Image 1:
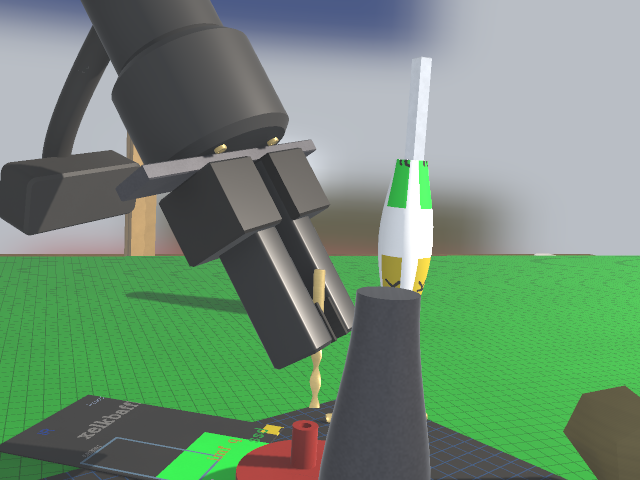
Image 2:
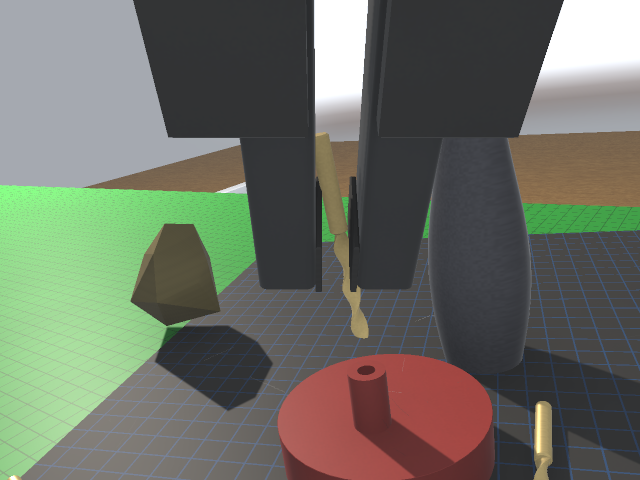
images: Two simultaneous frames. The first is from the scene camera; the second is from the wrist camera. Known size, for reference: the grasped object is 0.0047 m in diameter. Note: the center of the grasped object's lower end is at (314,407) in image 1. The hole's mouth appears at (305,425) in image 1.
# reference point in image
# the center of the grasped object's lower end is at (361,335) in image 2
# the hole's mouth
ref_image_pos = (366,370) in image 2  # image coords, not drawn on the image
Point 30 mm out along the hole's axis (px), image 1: (309,355)
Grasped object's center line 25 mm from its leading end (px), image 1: (316,346)
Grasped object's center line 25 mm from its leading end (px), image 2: (343,253)
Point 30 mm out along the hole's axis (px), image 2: (353,267)
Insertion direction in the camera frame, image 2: [0.13, 0.95, 0.29]
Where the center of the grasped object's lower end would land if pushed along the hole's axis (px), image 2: (364,363)
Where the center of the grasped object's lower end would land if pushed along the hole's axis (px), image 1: (313,427)
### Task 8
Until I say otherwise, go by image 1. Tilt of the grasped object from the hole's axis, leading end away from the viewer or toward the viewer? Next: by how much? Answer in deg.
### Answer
Toward, 6.0°
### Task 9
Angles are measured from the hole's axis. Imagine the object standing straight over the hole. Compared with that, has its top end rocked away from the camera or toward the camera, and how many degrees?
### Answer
Away from the camera, 6.0 degrees.
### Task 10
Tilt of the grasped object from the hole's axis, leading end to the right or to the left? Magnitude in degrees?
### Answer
Right, 1.3°
